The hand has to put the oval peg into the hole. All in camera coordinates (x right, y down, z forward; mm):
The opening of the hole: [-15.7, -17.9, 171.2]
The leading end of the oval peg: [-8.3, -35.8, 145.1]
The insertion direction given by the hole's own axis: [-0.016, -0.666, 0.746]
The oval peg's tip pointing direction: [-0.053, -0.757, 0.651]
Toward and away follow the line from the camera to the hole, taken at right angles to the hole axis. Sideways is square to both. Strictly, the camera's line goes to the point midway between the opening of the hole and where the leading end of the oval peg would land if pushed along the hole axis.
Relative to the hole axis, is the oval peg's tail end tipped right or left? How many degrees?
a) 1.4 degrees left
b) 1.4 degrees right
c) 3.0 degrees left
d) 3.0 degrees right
d
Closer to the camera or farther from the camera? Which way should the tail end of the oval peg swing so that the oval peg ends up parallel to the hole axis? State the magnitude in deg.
Closer, 7.3 degrees
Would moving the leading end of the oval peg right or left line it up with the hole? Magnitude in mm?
Left, 3.7 mm
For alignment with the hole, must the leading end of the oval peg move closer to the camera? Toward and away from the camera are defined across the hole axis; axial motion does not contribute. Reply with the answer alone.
No
